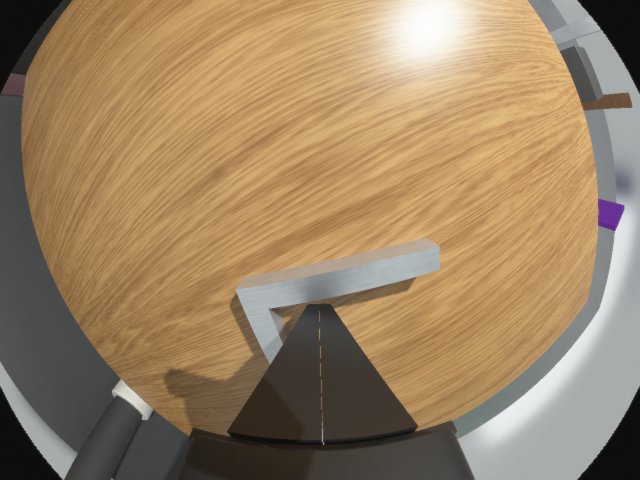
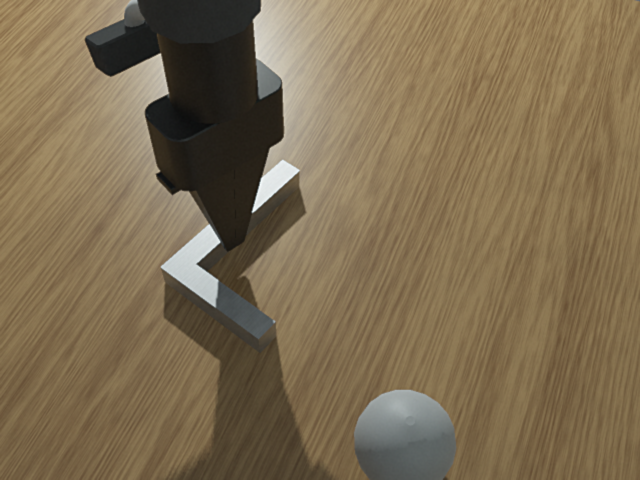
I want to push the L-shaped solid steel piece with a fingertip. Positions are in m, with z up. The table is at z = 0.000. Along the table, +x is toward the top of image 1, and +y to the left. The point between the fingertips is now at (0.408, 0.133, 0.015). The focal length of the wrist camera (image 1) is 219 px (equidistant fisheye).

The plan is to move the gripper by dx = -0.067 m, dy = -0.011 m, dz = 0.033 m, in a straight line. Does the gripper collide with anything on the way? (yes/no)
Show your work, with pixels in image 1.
Path of the gripper's tip: (318, 305) to (334, 398)
Height above the table: 0.015 m to 0.048 m
Nothing is in the way.
Answer: no

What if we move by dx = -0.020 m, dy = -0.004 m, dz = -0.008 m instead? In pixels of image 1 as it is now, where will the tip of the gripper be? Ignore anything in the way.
(324, 321)

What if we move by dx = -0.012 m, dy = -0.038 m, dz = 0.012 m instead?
(374, 327)
